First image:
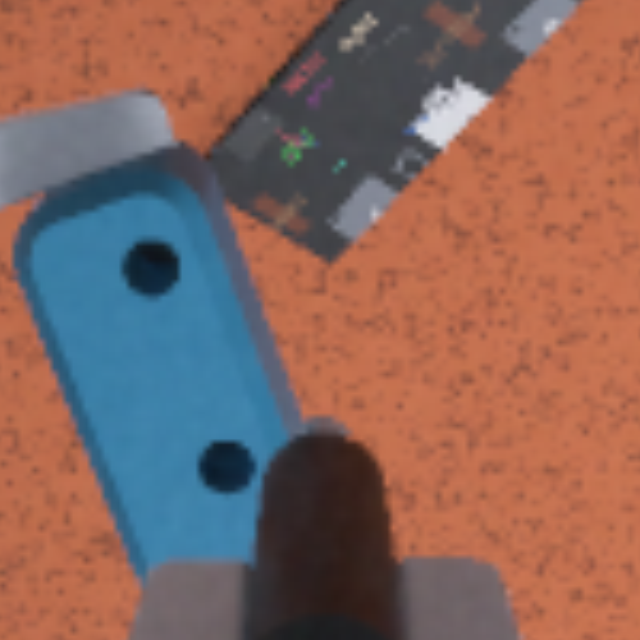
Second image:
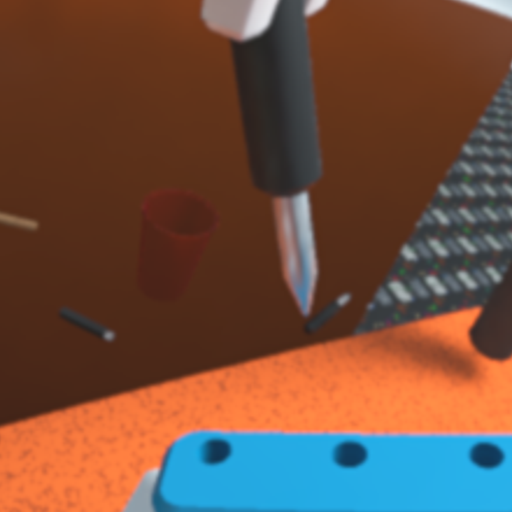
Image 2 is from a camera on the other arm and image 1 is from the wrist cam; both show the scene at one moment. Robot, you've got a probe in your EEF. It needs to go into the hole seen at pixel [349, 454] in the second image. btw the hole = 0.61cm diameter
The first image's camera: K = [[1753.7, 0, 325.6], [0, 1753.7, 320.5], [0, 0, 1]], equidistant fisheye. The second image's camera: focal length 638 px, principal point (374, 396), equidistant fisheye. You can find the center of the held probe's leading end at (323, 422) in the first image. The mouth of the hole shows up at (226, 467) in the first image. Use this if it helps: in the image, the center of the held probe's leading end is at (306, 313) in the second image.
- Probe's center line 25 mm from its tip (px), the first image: (323, 496)
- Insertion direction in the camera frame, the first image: [-0.02, -0.25, 0.97]
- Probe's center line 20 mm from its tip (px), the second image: (289, 201)
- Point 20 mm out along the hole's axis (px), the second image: (347, 360)
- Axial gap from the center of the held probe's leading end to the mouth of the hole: 19.2 mm
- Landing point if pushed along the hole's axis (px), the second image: (312, 400)
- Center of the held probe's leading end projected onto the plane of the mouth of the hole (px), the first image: (319, 367)

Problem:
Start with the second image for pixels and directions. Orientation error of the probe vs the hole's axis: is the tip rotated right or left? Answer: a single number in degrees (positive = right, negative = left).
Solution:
4

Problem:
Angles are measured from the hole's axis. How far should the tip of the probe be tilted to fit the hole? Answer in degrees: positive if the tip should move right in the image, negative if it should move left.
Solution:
-4°

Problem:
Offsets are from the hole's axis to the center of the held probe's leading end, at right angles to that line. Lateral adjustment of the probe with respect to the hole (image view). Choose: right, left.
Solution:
Right

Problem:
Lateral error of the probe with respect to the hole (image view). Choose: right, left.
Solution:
Left

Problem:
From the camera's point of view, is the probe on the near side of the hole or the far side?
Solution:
The far side.

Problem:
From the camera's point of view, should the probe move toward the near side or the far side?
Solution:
Toward the near side.

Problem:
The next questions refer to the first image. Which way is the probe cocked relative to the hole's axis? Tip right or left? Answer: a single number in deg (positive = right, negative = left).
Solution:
1

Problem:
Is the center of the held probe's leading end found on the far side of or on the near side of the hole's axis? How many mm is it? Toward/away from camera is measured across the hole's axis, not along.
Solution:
Near side, 11.4 mm

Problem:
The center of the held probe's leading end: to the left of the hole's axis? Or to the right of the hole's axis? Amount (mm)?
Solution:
Right, 9.5 mm

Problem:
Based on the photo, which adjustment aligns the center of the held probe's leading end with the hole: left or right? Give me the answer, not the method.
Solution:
Left
